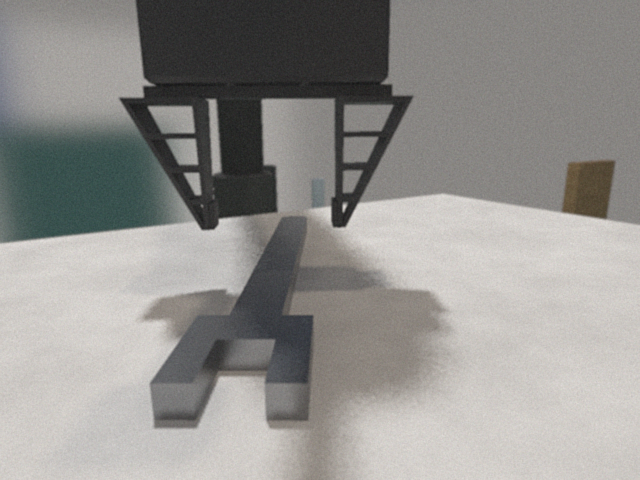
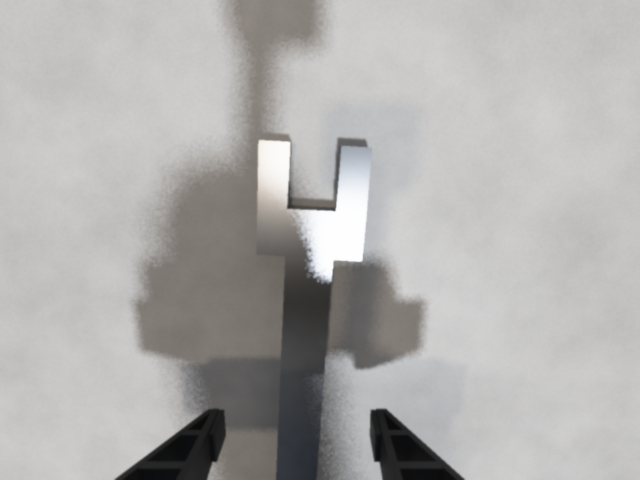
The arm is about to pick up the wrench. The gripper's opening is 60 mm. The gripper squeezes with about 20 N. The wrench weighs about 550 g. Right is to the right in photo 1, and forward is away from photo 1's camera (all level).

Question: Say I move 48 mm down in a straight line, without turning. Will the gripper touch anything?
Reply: Yes.
